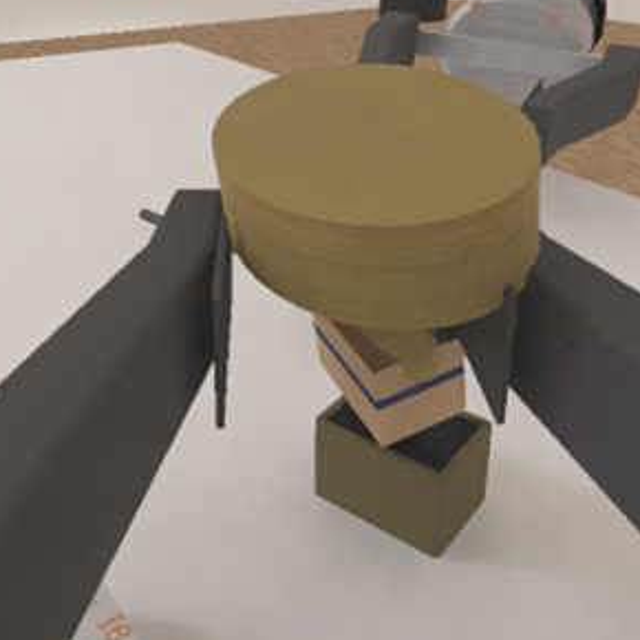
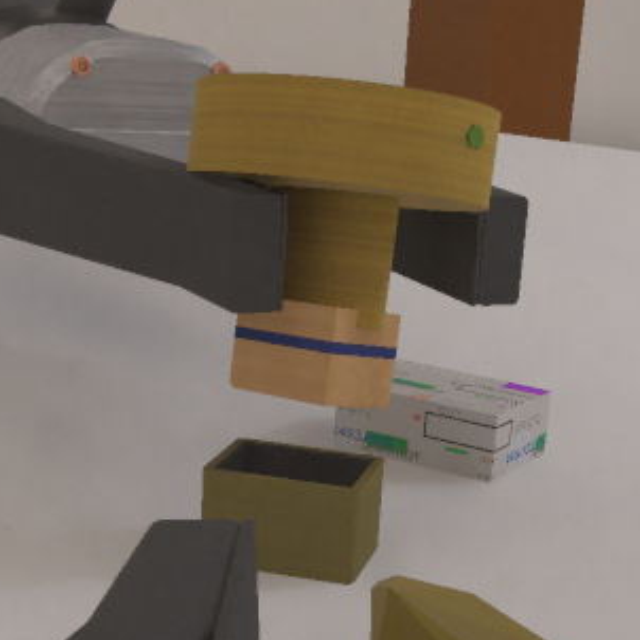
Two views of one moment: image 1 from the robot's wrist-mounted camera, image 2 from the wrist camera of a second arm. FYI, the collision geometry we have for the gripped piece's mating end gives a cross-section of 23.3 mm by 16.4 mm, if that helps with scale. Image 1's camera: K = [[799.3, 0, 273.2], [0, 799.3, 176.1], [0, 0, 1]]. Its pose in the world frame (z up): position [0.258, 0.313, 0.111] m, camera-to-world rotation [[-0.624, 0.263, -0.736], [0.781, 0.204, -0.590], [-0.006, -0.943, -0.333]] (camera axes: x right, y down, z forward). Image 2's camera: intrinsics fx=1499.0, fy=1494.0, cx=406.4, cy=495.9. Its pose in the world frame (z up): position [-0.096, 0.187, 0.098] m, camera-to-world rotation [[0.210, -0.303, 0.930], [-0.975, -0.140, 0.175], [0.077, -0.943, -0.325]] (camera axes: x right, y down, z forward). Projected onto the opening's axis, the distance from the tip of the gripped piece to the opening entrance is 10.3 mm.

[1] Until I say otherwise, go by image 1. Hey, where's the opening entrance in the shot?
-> (403, 421)

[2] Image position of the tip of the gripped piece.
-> (389, 388)

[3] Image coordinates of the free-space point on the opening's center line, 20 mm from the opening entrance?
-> (408, 328)

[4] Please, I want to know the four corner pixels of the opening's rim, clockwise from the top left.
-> (326, 418), (373, 379), (480, 423), (438, 471)

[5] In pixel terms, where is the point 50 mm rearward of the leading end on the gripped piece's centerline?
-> (364, 139)

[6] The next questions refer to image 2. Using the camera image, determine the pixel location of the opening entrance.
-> (295, 463)

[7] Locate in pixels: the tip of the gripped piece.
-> (308, 398)

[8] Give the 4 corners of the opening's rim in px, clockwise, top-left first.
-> (215, 467), (245, 441), (372, 459), (349, 486)

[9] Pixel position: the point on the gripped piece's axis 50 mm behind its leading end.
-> (344, 109)

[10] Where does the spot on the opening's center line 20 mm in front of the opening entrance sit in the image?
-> (302, 351)

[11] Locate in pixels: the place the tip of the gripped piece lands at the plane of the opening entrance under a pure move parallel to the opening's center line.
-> (305, 454)

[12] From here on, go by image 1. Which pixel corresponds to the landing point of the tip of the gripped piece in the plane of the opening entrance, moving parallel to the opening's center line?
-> (387, 436)

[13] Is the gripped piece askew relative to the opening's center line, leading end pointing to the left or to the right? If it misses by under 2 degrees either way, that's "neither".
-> right

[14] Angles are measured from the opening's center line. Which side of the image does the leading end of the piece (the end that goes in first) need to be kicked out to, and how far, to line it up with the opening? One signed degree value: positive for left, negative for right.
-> 6°

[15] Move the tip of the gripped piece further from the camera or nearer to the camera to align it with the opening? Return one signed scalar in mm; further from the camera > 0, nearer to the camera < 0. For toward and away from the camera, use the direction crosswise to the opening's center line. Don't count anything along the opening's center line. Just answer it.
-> 5.1

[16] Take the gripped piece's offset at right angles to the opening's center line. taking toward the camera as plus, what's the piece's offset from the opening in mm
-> +5.1 mm

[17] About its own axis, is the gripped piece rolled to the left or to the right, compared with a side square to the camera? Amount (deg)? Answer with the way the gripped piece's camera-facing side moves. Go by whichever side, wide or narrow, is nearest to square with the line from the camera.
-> right, 26 degrees

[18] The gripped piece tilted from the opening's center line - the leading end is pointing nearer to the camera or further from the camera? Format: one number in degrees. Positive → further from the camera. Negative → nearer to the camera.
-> 10

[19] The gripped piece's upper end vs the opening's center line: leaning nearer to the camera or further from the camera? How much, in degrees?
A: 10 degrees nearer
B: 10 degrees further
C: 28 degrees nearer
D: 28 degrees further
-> A

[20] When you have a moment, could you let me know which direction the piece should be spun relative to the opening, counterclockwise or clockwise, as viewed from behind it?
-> Counterclockwise

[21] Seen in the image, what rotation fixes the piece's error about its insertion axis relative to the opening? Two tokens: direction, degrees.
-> anticlockwise 29

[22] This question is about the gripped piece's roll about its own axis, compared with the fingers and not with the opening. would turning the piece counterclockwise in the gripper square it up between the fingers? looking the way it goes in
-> no

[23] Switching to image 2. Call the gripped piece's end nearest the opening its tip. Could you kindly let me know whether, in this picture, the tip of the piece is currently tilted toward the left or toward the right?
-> The tip is tilted toward the left.
